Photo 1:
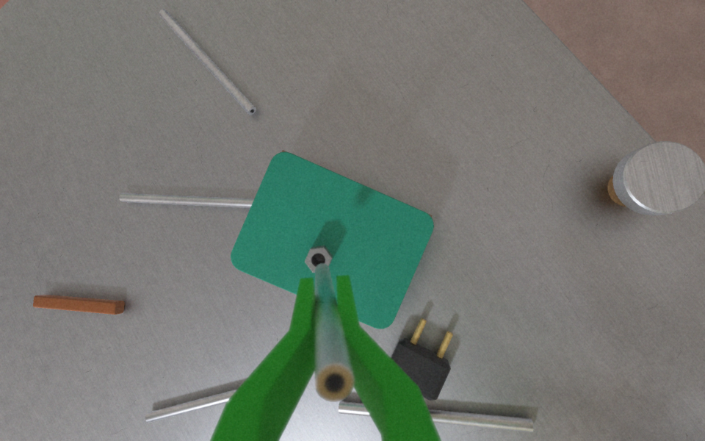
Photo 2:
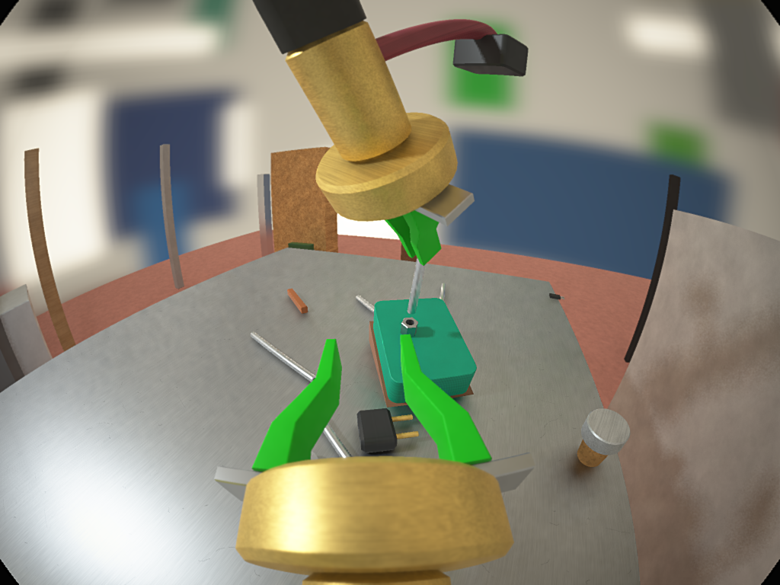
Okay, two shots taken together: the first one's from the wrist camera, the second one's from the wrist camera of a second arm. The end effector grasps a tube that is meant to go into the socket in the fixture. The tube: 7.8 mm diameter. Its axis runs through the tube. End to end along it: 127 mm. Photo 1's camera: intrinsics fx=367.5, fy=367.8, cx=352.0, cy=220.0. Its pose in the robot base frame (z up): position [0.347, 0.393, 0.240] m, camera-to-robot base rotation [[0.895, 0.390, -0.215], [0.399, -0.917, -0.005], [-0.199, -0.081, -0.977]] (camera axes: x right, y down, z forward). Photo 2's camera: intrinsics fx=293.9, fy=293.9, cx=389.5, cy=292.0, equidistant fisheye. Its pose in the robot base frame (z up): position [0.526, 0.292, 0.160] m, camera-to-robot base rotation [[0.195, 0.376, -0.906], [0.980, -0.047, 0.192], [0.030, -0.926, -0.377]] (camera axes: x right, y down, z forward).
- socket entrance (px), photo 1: (318, 260)
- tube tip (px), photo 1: (322, 270)
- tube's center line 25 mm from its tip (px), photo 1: (323, 279)
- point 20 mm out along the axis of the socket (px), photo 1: (315, 264)
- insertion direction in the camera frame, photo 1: [-0.03, -0.02, 1.00]
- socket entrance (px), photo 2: (410, 322)
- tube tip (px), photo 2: (411, 311)
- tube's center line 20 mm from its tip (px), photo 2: (414, 294)
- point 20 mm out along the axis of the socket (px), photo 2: (412, 305)
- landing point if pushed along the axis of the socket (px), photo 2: (409, 325)
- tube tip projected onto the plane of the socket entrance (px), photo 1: (323, 265)
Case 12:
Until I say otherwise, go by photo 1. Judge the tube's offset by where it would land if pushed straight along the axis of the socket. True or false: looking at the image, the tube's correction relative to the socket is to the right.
False
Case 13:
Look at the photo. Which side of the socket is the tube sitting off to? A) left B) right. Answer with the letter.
B
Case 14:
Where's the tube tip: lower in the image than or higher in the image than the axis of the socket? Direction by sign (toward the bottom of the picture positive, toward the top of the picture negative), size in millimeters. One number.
3
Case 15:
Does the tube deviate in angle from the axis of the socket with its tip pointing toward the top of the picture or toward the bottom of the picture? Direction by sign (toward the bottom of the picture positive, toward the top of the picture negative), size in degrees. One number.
-1
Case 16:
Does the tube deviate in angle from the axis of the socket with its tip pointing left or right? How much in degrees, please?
left, 4°
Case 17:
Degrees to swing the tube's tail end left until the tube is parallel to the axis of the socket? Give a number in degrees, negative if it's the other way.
4
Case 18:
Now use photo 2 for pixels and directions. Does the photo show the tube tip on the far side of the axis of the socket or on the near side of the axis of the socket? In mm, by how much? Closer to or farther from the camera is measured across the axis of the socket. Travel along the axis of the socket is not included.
near side, 5 mm
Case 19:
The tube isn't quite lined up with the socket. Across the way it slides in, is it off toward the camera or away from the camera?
toward
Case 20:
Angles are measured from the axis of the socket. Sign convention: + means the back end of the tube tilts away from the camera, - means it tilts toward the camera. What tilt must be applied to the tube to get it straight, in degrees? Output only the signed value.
+4
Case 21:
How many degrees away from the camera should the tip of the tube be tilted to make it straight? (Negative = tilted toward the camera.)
-4°
